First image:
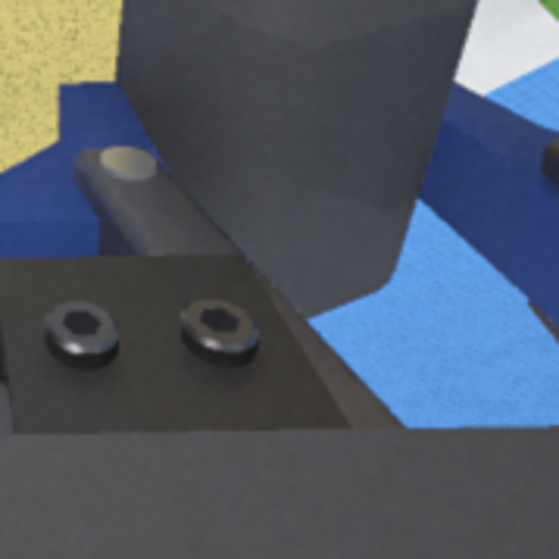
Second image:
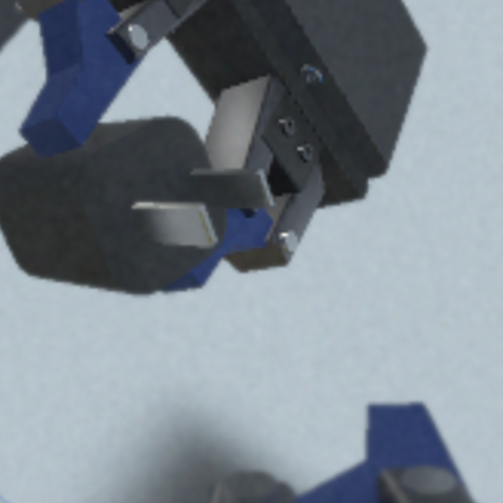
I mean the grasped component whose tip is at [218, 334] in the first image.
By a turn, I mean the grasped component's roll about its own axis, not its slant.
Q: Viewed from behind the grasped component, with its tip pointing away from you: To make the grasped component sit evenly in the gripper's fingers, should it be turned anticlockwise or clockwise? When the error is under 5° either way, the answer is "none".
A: Clockwise
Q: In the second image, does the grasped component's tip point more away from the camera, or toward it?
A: Toward
